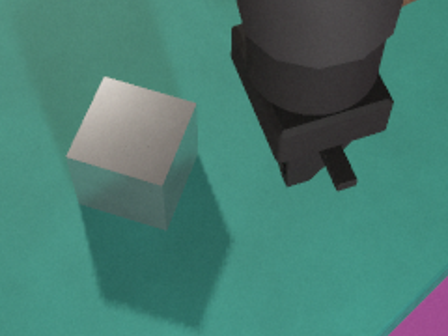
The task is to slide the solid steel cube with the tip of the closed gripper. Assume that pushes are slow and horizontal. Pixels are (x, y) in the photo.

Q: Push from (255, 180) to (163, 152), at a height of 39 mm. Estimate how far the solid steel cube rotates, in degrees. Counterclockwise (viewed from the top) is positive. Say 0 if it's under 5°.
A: 0

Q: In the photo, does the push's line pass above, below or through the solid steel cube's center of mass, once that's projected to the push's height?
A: Through it

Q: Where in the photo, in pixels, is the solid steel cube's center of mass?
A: (136, 154)
